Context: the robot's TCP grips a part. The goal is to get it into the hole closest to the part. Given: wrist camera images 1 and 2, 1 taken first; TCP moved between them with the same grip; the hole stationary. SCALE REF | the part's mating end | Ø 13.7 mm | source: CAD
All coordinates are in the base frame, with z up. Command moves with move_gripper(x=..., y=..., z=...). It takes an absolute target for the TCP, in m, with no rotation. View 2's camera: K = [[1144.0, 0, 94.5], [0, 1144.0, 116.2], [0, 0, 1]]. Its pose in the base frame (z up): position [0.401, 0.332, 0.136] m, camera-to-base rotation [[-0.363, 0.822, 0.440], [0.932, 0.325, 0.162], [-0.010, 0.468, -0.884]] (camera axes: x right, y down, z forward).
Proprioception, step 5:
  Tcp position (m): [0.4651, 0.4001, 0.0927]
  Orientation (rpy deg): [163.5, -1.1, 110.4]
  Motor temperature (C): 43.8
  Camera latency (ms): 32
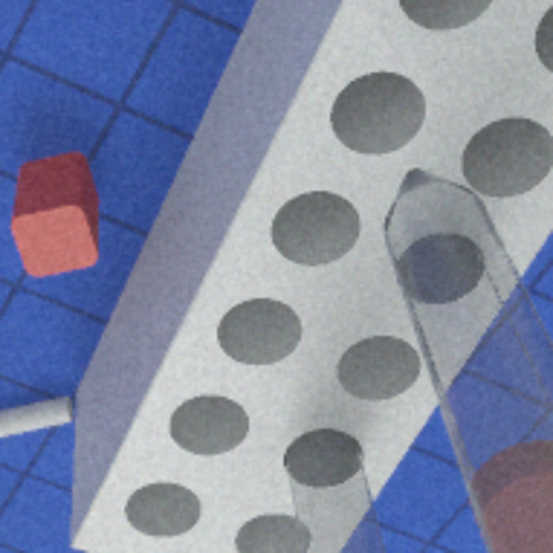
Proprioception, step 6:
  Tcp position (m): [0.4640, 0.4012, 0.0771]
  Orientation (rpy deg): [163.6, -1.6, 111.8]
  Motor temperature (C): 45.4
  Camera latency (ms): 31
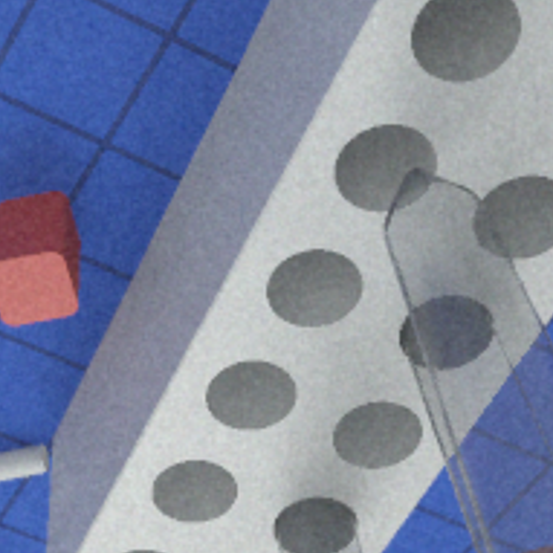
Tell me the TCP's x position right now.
0.4640
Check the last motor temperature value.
45.4 C
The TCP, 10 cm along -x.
move_gripper(x=0.3640, y=0.4012, z=0.0771)
